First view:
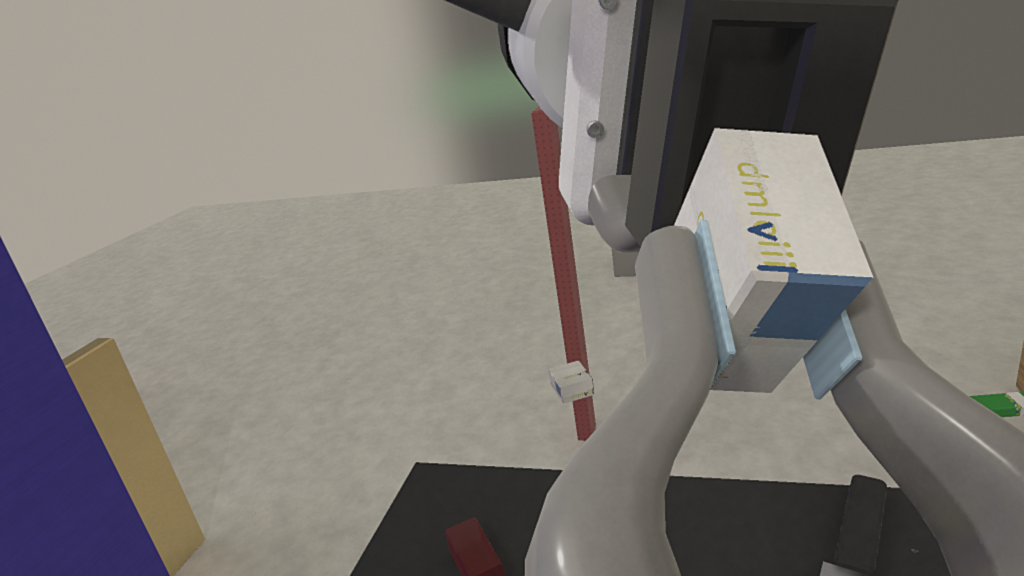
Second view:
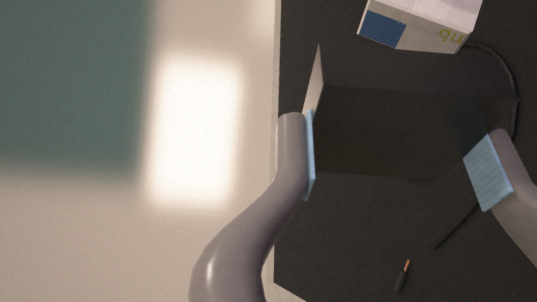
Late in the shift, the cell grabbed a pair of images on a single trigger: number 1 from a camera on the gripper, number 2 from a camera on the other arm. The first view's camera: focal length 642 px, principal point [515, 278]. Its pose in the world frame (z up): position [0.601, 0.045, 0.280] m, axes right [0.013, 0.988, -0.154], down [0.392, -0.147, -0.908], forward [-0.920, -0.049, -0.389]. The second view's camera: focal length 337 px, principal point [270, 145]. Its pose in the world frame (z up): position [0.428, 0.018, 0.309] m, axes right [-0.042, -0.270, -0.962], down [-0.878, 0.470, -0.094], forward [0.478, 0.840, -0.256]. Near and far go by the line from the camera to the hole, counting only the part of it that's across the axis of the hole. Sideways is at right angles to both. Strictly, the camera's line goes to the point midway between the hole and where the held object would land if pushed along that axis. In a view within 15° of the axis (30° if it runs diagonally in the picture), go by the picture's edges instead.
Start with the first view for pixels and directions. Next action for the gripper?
Swing the held part's rear end 8° to the right and 26° toward the top of the picture, pivoting on its leading end. Shift the held part 8.1 mm to the right and 8.4 mm toward the top of the picture. Then slide it straight in.
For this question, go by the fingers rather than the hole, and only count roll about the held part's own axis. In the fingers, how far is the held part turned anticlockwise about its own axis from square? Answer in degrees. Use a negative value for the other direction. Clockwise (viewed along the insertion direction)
0
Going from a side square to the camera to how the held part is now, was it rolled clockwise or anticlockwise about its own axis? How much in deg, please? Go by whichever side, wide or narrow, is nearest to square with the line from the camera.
Clockwise, 28°
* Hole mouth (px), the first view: [744, 122]
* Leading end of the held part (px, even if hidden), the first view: [728, 200]
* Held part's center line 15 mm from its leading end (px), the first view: [748, 276]
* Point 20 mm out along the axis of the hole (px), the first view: [805, 156]
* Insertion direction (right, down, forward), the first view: [-0.13, -0.46, 0.88]
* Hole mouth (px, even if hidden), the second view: [378, 85]
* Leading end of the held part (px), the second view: [408, 34]
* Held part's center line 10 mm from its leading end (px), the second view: [417, 14]
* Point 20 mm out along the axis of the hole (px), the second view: [368, 42]
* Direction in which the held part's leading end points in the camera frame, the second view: [-0.47, 0.76, -0.45]
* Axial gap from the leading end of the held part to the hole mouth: 14.7 mm
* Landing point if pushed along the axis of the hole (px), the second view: [420, 67]
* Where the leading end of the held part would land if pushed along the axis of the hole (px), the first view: [693, 171]
